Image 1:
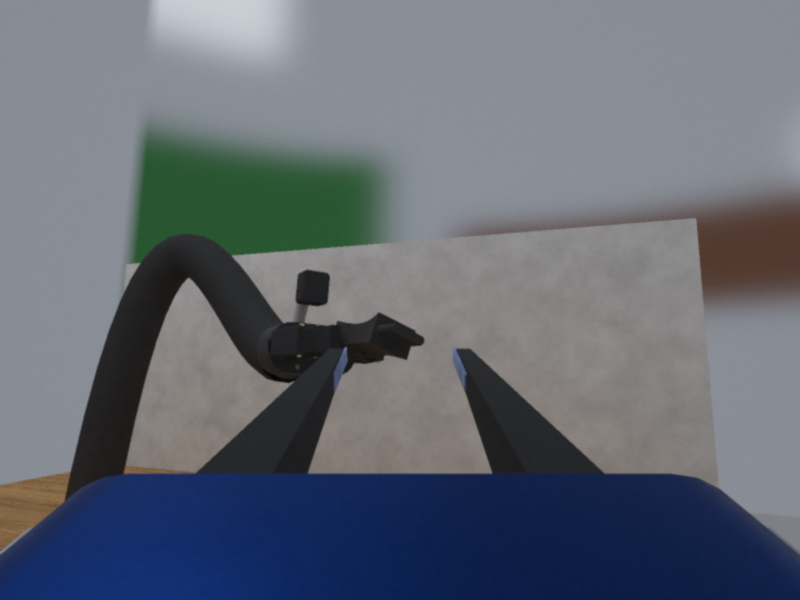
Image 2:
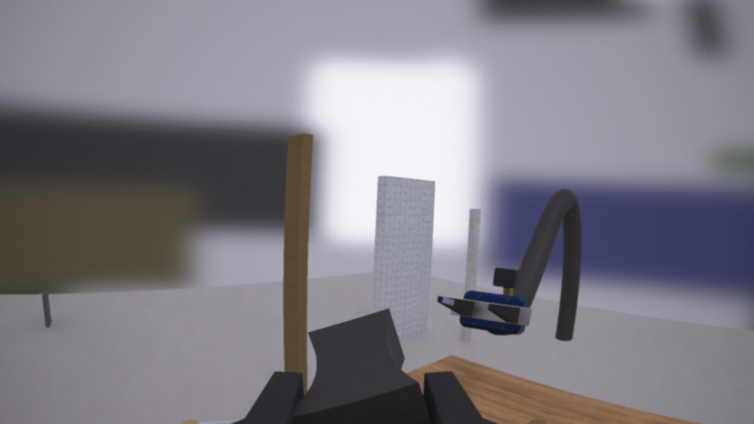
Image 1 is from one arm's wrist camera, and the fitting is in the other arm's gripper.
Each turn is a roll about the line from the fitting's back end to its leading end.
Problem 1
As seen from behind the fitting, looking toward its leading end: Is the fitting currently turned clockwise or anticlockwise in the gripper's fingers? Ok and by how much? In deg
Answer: 17° anticlockwise

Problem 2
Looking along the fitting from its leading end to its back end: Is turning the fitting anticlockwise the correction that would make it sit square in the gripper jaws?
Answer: yes

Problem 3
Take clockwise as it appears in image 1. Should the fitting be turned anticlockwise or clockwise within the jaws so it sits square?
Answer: anticlockwise

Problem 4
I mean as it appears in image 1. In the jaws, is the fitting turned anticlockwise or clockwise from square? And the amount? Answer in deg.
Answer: 17° clockwise
